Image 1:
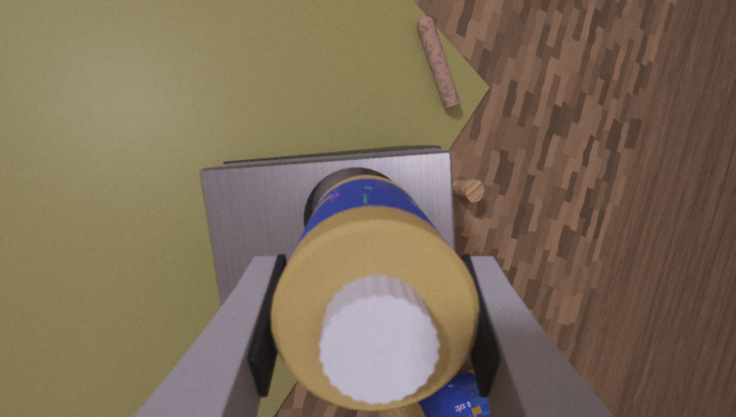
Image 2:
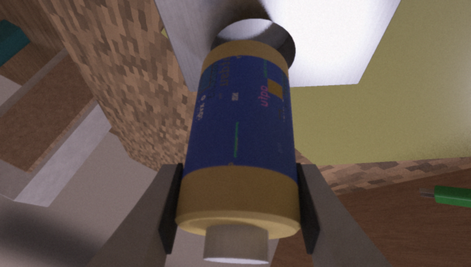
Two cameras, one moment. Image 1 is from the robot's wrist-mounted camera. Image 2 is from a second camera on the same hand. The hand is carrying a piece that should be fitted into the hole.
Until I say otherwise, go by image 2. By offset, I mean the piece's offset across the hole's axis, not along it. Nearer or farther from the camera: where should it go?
farther
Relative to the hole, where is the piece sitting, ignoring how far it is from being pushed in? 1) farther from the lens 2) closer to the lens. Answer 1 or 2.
2
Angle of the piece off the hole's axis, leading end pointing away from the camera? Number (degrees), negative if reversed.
1.3
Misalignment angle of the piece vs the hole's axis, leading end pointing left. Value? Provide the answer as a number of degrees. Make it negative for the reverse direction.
-2.6
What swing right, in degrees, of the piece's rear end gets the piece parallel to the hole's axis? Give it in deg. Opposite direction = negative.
2.6
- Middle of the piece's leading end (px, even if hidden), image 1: (366,229)
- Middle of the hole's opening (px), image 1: (356,220)
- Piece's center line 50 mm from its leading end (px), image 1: (370,263)
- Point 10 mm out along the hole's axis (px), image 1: (355,224)
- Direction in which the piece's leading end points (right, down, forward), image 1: [-0.05, -0.21, 0.98]
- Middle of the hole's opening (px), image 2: (252,57)
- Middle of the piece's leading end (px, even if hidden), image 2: (244,73)
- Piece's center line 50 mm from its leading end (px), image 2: (241,141)
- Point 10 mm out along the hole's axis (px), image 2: (253,67)
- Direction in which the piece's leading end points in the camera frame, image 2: [0.05, -0.85, 0.52]
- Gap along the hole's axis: 16 mm
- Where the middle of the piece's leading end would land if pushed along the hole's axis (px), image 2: (244,56)
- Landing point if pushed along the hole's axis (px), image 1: (367,222)
